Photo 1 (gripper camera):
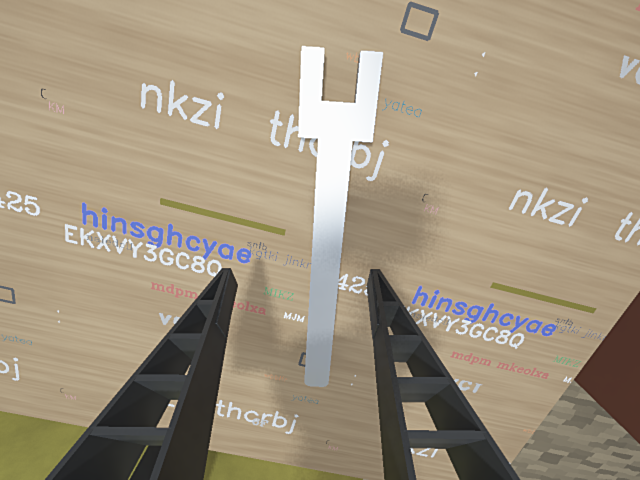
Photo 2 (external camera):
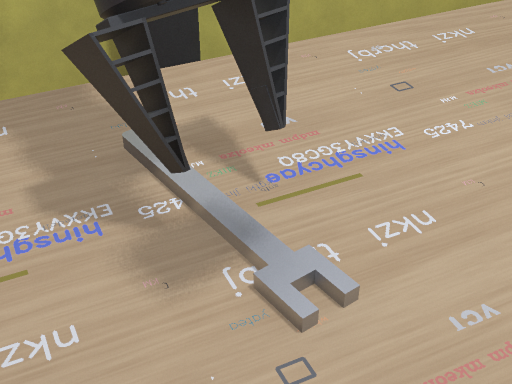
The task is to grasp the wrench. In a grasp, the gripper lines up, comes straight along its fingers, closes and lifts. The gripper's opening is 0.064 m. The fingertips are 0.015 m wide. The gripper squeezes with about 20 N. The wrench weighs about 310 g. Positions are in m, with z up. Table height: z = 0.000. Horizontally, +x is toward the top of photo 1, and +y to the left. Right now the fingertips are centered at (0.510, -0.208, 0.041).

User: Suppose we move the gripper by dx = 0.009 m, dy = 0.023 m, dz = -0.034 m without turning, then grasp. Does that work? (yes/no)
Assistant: no

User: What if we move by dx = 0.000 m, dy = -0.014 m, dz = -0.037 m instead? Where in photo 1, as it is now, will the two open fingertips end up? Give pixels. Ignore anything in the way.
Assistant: (276, 248) and (382, 248)

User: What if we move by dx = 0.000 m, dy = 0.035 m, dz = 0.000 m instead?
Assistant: (161, 276) and (294, 277)

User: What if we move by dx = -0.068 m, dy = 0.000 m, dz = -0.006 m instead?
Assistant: (249, 376) and (360, 377)

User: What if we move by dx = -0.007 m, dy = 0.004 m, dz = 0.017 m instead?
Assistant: (216, 308) and (364, 309)
